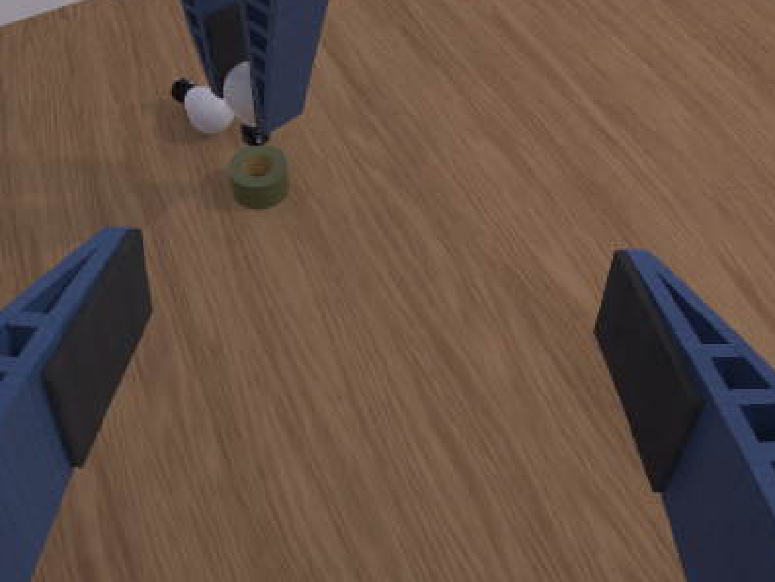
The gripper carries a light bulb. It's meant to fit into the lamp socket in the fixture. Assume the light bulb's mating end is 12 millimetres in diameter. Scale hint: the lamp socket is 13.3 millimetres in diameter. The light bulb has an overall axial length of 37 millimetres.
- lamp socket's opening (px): (258,165)
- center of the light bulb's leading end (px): (256,137)
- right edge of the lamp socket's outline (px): (273,163)
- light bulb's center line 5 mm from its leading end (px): (255,128)
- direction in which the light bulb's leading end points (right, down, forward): [-0.07, 0.57, 0.82]
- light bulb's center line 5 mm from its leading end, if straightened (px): (255,128)
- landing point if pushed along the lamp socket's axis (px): (259,166)
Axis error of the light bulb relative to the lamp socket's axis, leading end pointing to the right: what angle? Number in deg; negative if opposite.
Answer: -2
